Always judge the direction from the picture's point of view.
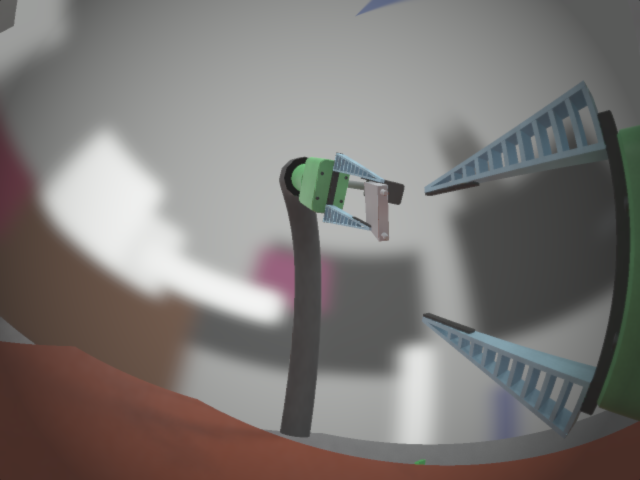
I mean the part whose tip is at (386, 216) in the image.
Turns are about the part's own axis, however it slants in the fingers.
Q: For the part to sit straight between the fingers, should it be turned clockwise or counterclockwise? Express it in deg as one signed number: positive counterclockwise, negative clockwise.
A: -16
